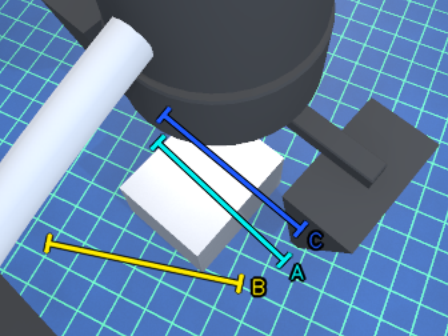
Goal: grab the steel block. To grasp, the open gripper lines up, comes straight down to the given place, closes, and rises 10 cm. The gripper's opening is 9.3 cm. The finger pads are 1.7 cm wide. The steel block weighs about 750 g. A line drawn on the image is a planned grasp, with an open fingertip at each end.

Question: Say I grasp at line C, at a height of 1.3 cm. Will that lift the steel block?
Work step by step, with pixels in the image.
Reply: Open fingertips: [163, 115] and [300, 229]
Way in: clear.
The fingers overlap it by 2.0 cm from their tips.
Width at the pads: 4.8 cm
Once gripped, the pads press on it head-on.
Weight: about 750 g
Center of mass: [204, 185], 1.5 cm horizontally from the middle of where it's gripped
The pads can hold that.
Answer: Yes
